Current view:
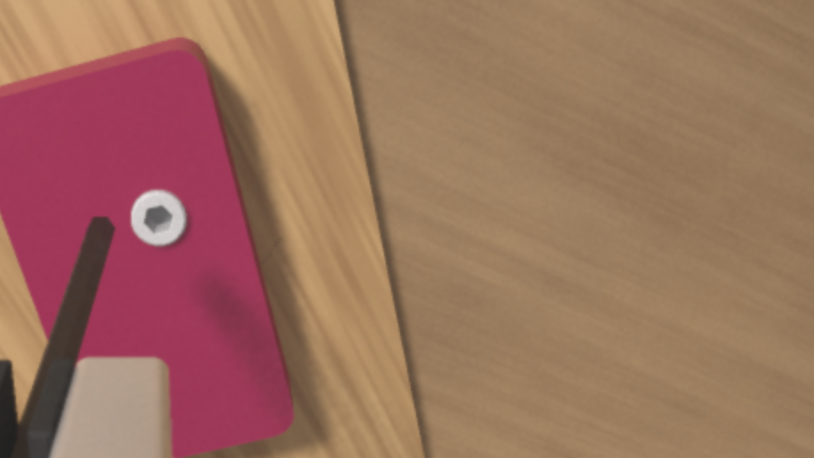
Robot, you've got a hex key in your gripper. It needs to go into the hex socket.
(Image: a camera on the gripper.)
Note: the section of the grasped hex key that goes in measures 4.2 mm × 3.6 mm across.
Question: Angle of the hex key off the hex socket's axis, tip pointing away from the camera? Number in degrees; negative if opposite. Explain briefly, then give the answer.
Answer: Tip at (101,227)
30 mm back along its center line: (72,319)
If it were straight, that would be at (75,304)
The difference has a component of 15.7 px away from the camera
At about 7.53 px/mm, that's 15.7 / 7.53 = 2.1 mm
Its tail end leans asin(2.1 / 30) = 4° that way, so its tip points towards the camera
Answer: -4
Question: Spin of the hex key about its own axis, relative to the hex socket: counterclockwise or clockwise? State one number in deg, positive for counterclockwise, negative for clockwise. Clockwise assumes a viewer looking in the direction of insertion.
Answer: -14
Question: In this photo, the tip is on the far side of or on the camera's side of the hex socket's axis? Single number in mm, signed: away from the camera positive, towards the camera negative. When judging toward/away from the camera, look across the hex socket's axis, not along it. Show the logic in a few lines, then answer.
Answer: Tip at (101,227), hex socket at (158,220)
Gap along the axis ≈ 21.9 mm
Pushed straight in, it lands at (115,185)
Its miss has a component of 20.9 px towards the camera
Scale that way ≈ 5.93 px/mm
Offset = 20.9 / 5.93 = 3.5 mm
Answer: -3.5
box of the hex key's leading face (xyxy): [87, 215, 114, 239]
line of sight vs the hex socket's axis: 18°
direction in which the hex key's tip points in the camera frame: [0.02, -0.55, 0.83]
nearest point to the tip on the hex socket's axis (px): (149,265)
